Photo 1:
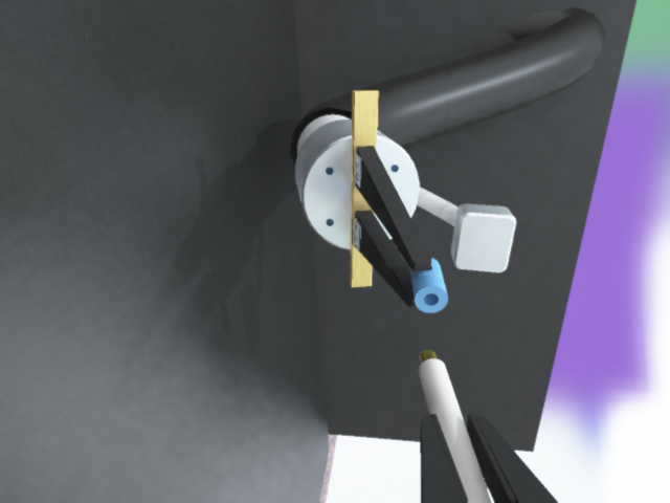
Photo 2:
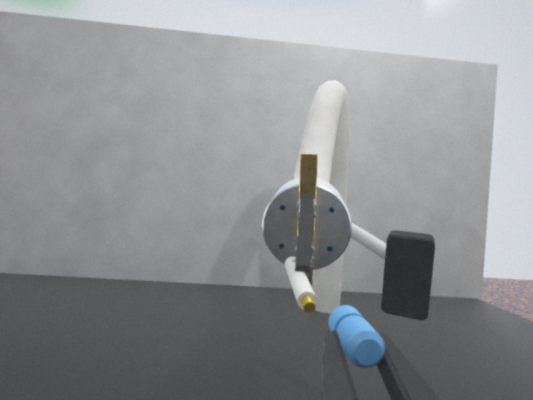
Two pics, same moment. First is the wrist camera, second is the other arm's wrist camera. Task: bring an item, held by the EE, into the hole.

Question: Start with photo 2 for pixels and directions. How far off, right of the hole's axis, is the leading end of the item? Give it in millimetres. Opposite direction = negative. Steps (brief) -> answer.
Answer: Tip at (309, 307), hole at (344, 321)
Gap along the axis ≈ 21.7 mm
Pushed straight in, it lands at (322, 328)
Its miss has a component of 22.3 px left
Scale that way ≈ 2.54 px/mm
Offset = 22.3 / 2.54 = 8.8 mm
Answer: -8.8

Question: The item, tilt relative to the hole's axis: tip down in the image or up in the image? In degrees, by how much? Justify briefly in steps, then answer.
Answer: Tip at (309, 307)
50 mm back along its center line: (294, 268)
If it were straight, that would be at (290, 275)
The difference has a component of 7.0 px up in the image
At about 1.68 px/mm, that's 7.0 / 1.68 = 4.2 mm
Its rear end leans asin(4.2 / 50) = 5° that way, so its tip points down in the image
Answer: 5° down

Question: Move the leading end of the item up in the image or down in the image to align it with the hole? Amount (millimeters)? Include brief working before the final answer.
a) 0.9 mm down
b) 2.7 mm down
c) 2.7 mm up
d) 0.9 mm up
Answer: Tip at (309, 307), hole at (344, 321)
Gap along the axis ≈ 21.7 mm
Pushed straight in, it lands at (322, 328)
Its miss has a component of 6.9 px down in the image
Scale that way ≈ 2.52 px/mm
Offset = 6.9 / 2.52 = 2.7 mm
Answer: c
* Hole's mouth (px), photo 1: (431, 299)
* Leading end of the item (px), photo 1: (427, 355)
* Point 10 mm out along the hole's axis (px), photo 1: (434, 315)
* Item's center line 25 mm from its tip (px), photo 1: (444, 411)
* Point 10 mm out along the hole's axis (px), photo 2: (336, 311)
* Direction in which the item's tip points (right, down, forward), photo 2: [0.06, 0.16, -0.98]
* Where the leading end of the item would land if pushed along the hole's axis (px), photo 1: (421, 317)

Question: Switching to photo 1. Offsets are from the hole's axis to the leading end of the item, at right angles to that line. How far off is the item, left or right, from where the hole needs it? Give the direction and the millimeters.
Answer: 5.0 mm left

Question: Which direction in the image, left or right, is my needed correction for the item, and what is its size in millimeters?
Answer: Right, 5.0 mm

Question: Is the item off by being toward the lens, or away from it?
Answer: Away from the lens, 7.7 mm.

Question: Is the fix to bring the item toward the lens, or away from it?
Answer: Toward the lens, 7.7 mm.
